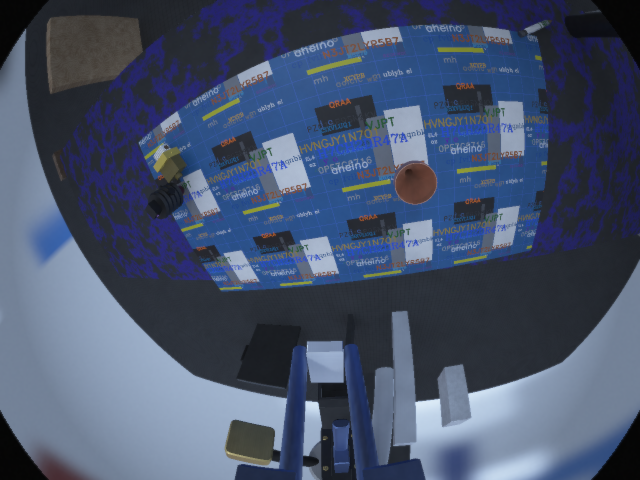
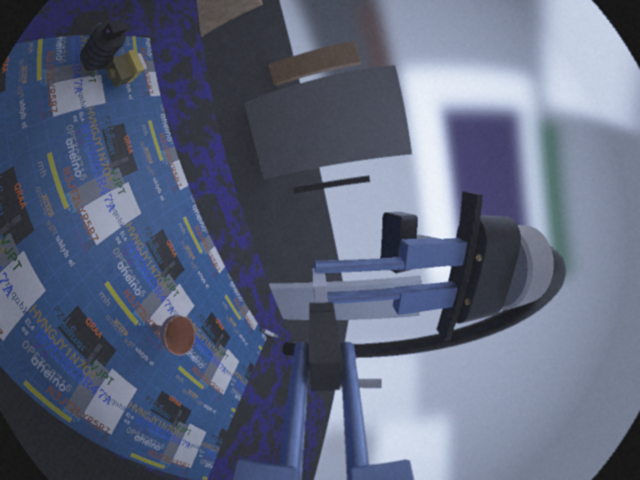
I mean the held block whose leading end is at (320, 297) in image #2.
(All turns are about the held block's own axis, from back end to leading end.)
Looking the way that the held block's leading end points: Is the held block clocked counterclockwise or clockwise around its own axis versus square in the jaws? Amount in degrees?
Clockwise, 3°
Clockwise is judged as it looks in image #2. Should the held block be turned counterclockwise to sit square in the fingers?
No
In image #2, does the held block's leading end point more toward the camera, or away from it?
Toward
